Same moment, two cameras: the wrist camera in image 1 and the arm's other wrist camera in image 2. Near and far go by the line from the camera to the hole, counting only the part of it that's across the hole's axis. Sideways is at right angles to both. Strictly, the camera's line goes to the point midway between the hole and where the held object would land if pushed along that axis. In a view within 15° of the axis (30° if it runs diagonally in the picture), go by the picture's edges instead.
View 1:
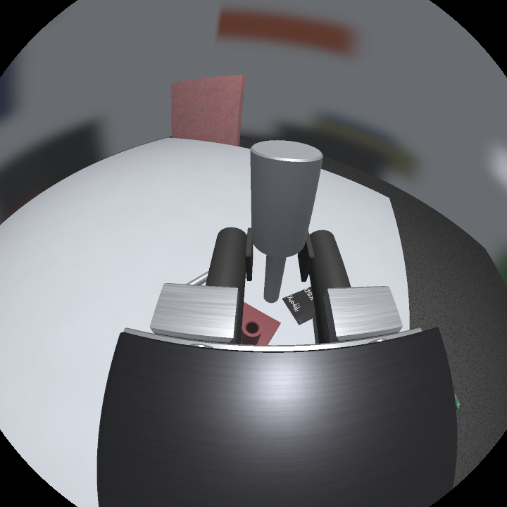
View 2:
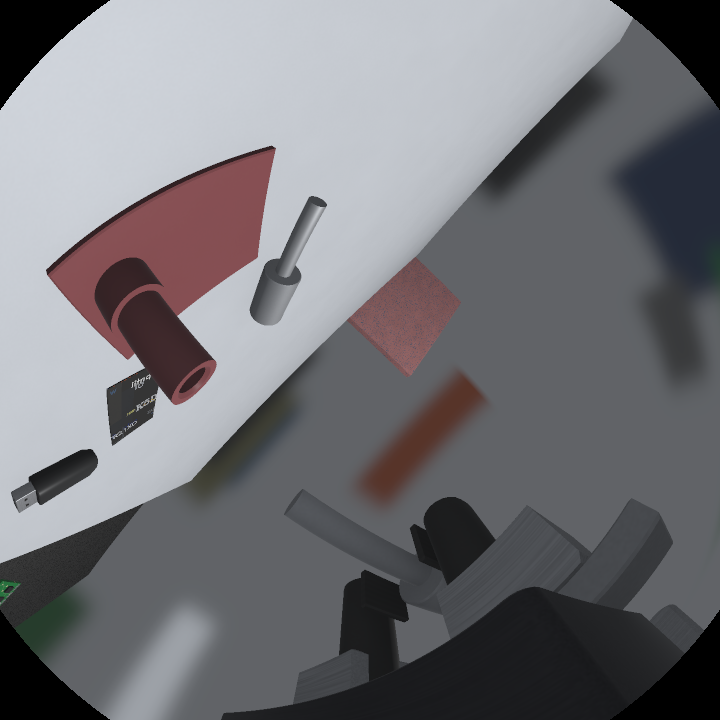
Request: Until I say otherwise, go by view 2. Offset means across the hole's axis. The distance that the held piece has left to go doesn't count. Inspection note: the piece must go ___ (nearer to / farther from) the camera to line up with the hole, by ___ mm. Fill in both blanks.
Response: Nearer to, 5.9 mm
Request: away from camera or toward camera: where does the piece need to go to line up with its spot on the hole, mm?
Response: toward camera, 5.9 mm
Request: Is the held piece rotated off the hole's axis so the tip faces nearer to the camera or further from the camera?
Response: Further
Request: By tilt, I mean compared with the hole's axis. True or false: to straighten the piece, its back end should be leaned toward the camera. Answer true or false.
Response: false
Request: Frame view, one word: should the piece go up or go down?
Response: up
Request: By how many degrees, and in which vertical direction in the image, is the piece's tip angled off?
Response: 4° down
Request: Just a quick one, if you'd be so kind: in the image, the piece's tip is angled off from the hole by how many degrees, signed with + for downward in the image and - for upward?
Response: +4°
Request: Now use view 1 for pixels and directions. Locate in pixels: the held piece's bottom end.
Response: [271, 296]
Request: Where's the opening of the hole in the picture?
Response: [252, 327]
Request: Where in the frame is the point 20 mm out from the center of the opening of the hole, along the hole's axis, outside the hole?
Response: [255, 314]
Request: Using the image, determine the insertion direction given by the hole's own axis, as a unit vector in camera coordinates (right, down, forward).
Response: [-0.10, 0.71, 0.69]
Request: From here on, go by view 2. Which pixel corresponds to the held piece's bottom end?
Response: [293, 501]
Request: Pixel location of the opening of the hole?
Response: [194, 382]
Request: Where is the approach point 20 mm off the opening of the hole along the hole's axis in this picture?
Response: [254, 445]
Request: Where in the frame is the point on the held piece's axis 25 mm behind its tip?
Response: [373, 550]
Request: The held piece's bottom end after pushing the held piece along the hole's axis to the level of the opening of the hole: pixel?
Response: [187, 400]
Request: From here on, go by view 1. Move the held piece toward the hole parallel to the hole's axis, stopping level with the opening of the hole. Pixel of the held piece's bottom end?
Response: [262, 324]
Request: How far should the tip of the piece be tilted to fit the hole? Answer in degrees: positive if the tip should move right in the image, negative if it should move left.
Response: -5°
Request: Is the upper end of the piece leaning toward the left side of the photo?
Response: Yes
